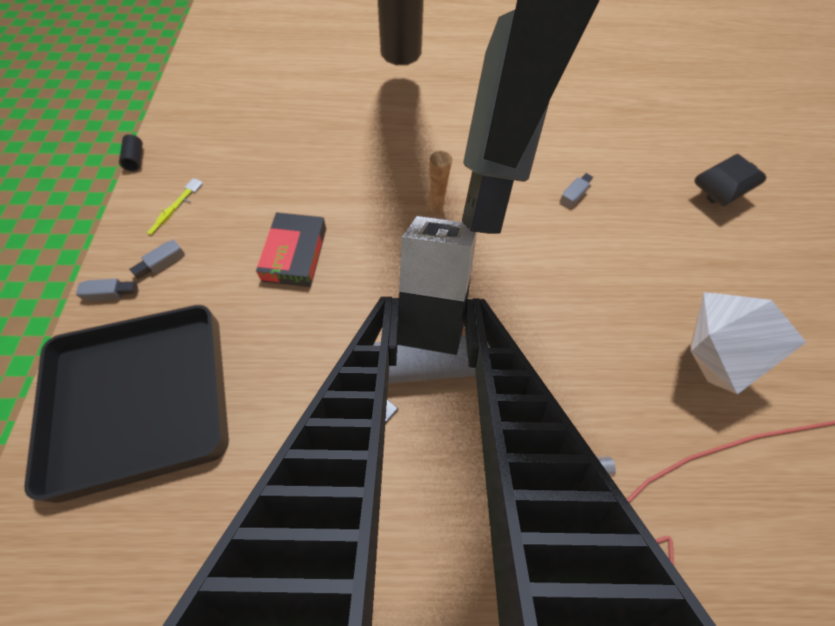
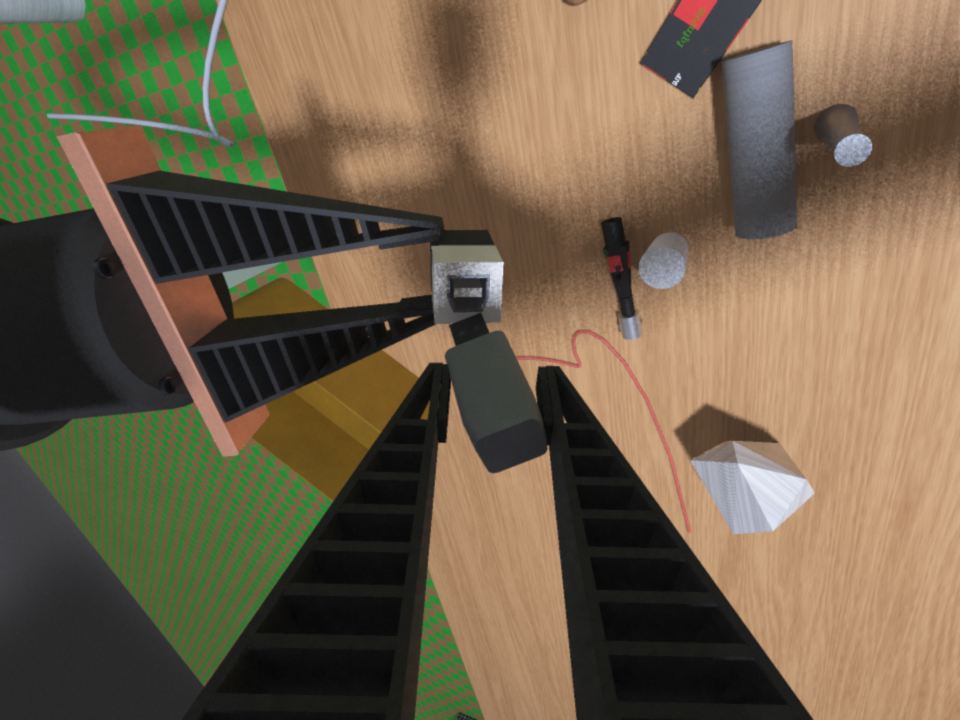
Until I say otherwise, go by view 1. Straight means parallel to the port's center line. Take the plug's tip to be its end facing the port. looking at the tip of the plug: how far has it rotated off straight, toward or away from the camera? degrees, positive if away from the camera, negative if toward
-4.8°
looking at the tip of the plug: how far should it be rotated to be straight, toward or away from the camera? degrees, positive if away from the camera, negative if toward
+4.8°
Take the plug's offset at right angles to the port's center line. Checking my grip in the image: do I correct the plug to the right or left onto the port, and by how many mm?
Left, 8.6 mm
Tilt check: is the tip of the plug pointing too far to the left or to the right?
left
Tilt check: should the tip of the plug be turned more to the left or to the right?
right
